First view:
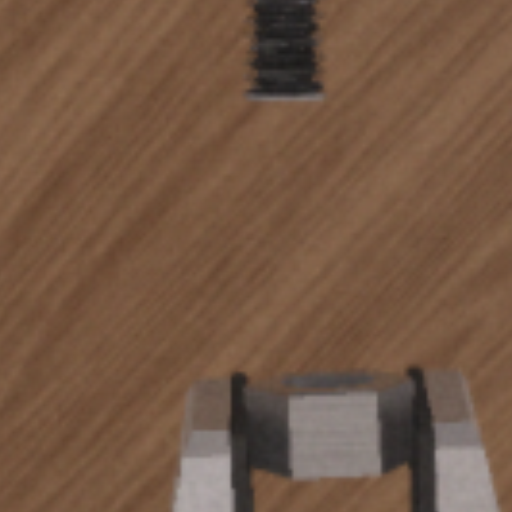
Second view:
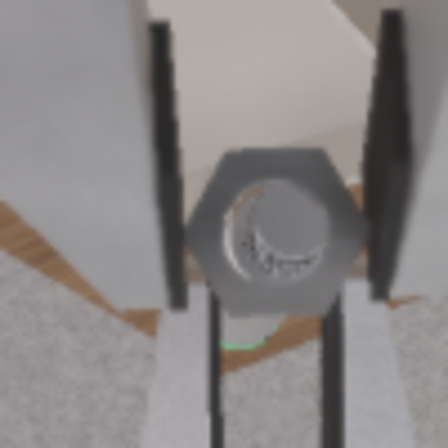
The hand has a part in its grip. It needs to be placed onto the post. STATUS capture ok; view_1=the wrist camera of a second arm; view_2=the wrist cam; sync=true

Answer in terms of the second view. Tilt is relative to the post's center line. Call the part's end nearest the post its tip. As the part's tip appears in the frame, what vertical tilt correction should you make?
Tip tilted down
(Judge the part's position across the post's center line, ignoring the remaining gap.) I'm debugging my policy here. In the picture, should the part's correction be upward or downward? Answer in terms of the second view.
Upward
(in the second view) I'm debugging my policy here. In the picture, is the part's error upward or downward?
Downward
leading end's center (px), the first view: (328, 380)
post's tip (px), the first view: (285, 99)
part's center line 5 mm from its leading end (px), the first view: (331, 440)
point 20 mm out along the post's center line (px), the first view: (286, 326)
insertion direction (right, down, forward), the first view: [0.00, -1.00, 0.10]
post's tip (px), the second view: (294, 216)
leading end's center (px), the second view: (274, 236)
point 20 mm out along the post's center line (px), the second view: (312, 187)
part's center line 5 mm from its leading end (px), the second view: (275, 233)
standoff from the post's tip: 23.8 mm
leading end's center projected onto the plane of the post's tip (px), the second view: (258, 265)
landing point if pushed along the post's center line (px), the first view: (325, 101)
